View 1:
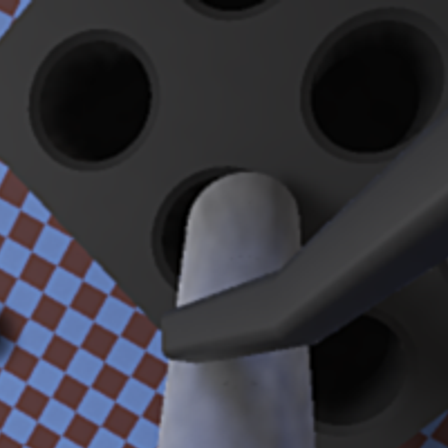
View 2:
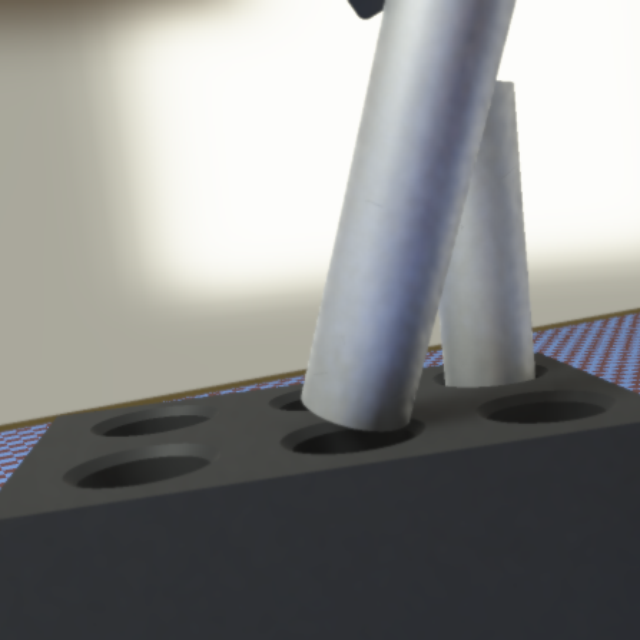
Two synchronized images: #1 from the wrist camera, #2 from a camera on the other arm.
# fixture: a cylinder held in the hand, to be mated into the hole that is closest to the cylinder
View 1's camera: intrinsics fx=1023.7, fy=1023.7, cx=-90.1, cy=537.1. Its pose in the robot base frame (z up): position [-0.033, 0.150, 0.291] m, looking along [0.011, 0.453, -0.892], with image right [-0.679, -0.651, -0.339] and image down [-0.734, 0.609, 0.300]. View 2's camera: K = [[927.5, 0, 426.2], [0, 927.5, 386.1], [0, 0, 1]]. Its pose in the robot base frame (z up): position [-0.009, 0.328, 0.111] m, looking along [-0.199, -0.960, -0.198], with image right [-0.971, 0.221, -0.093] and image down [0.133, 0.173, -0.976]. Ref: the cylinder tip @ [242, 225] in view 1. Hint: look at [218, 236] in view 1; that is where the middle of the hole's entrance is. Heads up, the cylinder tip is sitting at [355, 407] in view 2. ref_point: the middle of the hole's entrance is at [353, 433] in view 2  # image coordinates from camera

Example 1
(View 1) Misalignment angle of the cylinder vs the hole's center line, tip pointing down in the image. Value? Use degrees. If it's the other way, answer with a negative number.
-20

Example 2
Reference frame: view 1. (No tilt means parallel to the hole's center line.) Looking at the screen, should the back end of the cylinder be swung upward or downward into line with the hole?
upward

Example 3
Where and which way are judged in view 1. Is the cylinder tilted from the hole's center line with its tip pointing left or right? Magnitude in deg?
Left, 4°

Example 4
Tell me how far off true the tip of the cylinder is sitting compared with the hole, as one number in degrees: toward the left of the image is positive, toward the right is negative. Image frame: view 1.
4°

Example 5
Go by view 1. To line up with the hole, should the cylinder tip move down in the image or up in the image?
Down

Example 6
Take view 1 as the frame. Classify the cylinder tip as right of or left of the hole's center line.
Right

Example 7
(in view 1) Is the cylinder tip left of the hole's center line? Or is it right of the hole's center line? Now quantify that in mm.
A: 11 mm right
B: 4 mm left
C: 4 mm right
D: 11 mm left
C
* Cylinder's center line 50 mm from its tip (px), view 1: [238, 348]
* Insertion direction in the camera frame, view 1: [0.34, -0.30, 0.89]
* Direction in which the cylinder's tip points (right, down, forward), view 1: [0.26, -0.62, 0.75]
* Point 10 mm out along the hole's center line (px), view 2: [347, 379]
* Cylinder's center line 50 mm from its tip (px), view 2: [419, 135]
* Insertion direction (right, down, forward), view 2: [0.09, 0.98, 0.20]
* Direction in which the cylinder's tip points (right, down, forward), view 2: [-0.24, 0.92, 0.32]
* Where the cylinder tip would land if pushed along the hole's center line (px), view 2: [358, 426]
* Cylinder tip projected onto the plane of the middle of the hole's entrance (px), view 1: [243, 224]
